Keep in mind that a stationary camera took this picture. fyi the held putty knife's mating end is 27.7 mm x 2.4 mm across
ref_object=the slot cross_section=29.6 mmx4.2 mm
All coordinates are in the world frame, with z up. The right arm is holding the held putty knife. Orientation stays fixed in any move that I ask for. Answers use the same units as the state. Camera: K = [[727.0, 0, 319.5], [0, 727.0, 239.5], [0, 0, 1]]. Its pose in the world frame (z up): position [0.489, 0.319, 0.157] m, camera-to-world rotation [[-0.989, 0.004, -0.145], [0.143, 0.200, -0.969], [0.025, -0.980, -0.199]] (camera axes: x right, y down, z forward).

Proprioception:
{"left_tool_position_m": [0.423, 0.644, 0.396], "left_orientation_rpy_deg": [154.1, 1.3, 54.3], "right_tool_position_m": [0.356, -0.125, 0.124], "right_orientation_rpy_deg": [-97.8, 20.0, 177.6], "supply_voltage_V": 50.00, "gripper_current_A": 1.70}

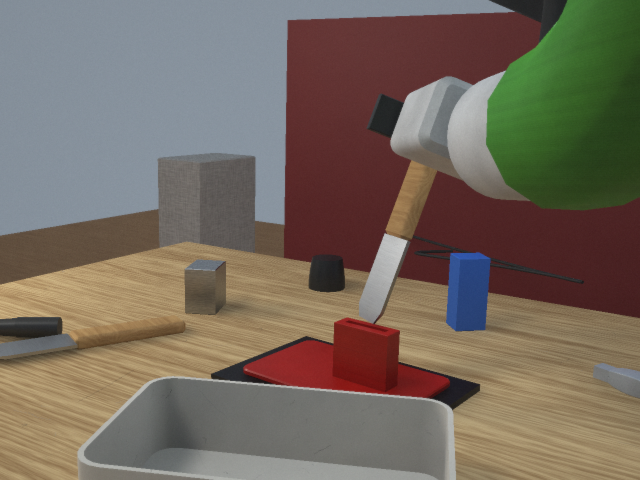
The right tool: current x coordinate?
0.356

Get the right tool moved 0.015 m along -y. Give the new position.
[0.356, -0.140, 0.124]
